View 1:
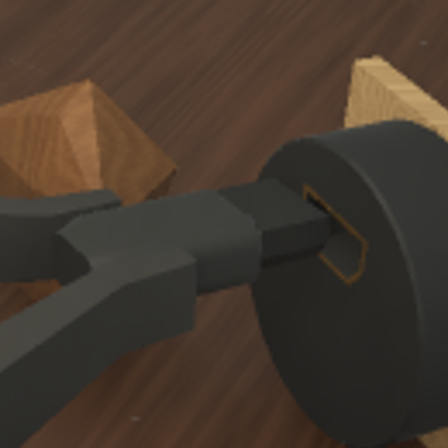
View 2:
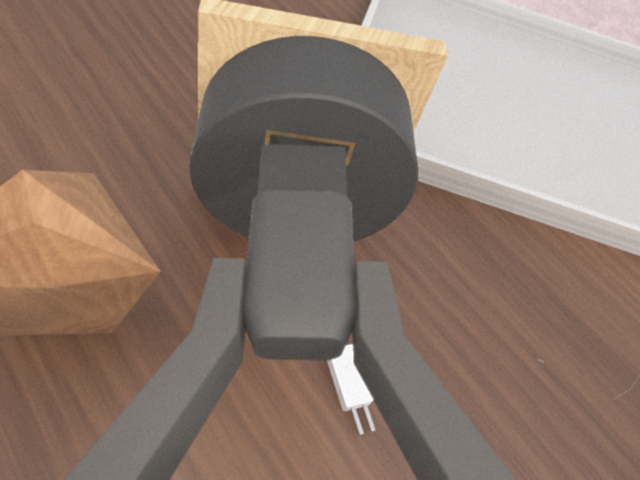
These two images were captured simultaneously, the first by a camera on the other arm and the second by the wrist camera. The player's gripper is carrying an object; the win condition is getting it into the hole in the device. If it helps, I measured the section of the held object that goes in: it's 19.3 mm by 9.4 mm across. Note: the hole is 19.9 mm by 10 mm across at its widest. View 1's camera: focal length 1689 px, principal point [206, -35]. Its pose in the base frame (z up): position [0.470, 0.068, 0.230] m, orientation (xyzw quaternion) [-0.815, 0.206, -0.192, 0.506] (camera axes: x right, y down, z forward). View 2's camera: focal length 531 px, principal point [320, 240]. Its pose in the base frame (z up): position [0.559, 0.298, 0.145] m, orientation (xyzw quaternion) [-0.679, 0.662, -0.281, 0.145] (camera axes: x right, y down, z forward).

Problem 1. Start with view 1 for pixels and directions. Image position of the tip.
[300, 218]

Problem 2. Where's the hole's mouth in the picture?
[331, 238]

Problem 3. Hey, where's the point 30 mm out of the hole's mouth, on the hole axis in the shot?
[197, 270]

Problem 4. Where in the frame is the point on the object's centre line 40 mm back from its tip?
[115, 260]

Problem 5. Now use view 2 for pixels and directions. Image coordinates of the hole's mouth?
[307, 154]

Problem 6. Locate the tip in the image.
[303, 159]

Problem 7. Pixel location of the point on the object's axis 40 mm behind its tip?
[299, 307]

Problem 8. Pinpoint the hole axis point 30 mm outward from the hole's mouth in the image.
[304, 251]

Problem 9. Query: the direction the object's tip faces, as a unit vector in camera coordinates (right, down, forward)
[0.00, -0.81, 0.59]

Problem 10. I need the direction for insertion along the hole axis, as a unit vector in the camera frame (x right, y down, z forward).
[0.01, -0.81, 0.58]

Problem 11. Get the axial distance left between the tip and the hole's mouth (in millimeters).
7 mm

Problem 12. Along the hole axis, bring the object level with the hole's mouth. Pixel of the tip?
[304, 138]

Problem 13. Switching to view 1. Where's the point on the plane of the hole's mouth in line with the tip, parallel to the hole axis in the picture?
[330, 211]

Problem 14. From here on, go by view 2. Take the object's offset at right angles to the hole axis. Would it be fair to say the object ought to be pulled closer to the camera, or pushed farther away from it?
pushed

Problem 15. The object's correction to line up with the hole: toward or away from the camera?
Away

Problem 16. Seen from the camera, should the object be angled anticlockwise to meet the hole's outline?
No

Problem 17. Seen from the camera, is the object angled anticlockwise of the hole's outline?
Yes

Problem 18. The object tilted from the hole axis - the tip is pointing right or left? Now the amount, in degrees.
left, 0.5°

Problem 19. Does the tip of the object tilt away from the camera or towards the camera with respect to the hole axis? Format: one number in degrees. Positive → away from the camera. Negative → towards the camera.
0.5

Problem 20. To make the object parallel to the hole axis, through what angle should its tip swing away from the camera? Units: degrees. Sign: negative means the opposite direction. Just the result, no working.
-0.5

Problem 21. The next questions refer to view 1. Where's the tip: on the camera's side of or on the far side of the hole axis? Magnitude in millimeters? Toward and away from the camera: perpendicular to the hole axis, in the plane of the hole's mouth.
camera's side, 2 mm
